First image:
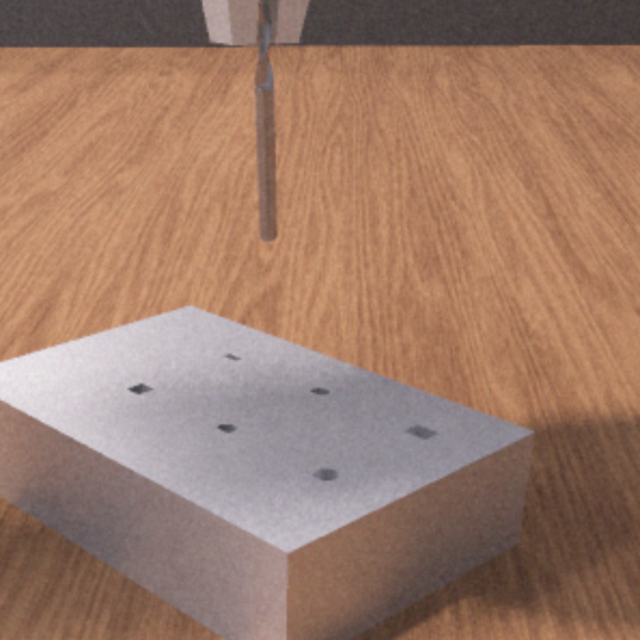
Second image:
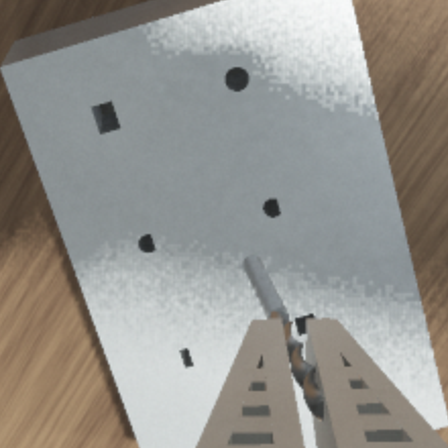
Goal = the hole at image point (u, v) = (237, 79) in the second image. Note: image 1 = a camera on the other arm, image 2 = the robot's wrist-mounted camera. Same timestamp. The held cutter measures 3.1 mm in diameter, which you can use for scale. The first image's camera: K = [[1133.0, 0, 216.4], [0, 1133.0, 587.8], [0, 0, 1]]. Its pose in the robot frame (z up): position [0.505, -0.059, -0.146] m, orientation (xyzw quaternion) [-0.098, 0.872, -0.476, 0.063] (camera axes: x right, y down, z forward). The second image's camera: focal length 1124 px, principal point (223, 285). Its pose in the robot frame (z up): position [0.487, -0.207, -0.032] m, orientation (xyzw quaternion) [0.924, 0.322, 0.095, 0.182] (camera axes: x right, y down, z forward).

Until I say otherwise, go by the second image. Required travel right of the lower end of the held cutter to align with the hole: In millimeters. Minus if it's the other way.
+5.3
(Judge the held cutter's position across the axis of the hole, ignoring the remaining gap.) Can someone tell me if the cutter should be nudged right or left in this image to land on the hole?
It should be nudged right.
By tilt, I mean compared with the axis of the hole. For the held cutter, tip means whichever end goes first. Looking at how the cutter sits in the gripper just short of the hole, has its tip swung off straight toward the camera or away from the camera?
Its tip has swung 2.4° away from the camera.
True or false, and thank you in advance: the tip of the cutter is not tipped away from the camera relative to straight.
False
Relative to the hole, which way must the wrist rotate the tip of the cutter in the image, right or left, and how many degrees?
Right, 4.8 degrees
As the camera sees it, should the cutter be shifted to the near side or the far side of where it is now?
the near side
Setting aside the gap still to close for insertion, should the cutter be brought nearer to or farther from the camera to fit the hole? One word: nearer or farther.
nearer
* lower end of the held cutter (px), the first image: (268, 238)
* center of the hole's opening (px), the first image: (326, 474)
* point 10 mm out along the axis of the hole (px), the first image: (328, 421)
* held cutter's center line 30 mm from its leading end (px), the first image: (263, 49)
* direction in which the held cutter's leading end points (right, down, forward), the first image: [0.05, 0.79, 0.61]
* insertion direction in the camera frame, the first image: [0.02, 0.84, 0.54]
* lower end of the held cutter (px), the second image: (252, 263)
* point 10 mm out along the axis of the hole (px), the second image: (241, 92)
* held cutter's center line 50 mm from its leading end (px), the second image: (315, 395)
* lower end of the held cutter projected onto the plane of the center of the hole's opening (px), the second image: (236, 193)
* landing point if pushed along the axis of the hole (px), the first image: (266, 427)
